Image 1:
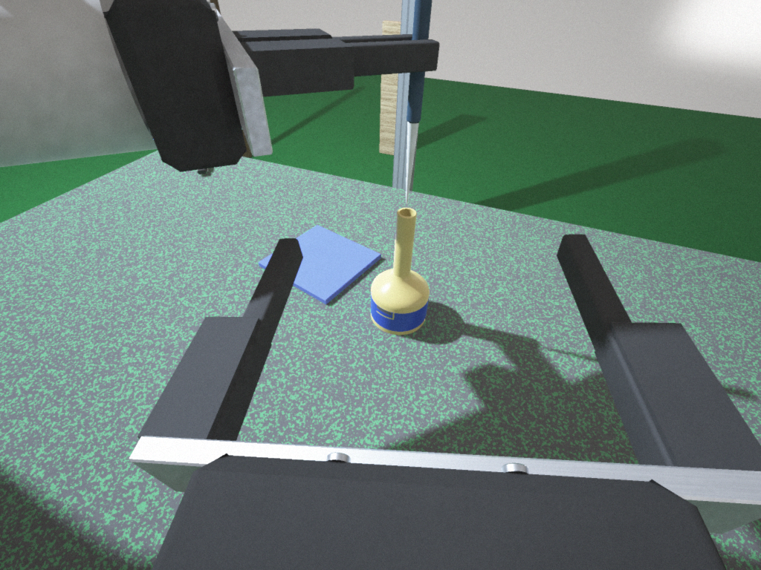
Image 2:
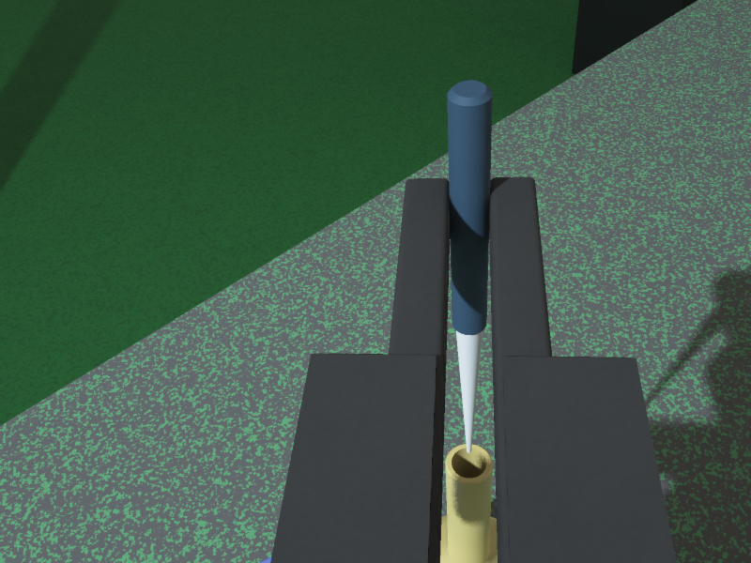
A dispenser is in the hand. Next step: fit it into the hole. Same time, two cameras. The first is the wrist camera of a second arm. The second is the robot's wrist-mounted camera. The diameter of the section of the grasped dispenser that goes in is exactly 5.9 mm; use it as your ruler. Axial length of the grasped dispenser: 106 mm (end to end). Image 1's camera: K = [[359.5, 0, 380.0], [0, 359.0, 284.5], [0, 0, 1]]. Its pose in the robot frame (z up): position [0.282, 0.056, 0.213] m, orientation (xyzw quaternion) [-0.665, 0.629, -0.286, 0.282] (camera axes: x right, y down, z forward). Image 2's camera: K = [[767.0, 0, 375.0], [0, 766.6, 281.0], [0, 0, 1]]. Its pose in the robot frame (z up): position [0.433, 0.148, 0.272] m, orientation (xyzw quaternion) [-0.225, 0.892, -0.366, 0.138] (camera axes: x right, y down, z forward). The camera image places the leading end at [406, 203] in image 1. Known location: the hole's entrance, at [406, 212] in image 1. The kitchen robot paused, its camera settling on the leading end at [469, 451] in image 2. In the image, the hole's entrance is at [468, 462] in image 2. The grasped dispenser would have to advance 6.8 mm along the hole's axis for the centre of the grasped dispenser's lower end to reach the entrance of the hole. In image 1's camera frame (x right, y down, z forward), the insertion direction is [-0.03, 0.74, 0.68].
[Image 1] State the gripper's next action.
It's lined up and straight, so push it straight in.
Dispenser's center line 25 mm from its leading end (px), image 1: [409, 164]
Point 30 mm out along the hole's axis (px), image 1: [410, 167]
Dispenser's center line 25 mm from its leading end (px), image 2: [469, 391]
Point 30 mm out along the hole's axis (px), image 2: [469, 393]
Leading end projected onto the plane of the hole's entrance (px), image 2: [469, 465]
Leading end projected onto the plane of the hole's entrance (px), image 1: [405, 212]
